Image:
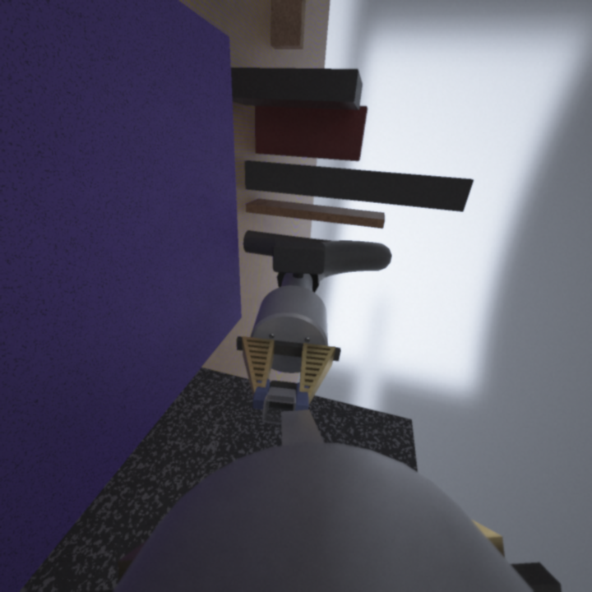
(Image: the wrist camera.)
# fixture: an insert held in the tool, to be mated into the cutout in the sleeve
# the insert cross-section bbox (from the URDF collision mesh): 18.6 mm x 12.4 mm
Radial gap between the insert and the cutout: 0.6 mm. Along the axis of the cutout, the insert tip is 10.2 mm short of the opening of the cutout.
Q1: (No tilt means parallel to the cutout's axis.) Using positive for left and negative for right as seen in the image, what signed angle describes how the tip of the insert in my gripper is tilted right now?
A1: 3°

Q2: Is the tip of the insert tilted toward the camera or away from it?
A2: away

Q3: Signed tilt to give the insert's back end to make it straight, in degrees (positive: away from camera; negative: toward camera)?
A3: +4°

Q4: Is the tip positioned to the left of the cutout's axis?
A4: No

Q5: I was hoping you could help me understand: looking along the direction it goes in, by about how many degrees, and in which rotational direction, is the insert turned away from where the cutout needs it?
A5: 10° counterclockwise

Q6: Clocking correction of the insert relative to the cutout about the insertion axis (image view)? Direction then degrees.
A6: CW 10 deg
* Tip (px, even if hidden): (295, 420)
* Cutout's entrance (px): (278, 412)
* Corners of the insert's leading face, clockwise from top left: (283, 413), (307, 411), (308, 427), (283, 429)
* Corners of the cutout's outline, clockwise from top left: (265, 400), (294, 403), (291, 423), (263, 420)
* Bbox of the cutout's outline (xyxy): [263, 400, 294, 423]
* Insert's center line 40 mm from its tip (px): (300, 440)
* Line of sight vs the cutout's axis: 17°
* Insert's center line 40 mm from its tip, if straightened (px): (295, 446)
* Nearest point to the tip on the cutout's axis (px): (277, 417)
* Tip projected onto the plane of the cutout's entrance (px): (295, 415)
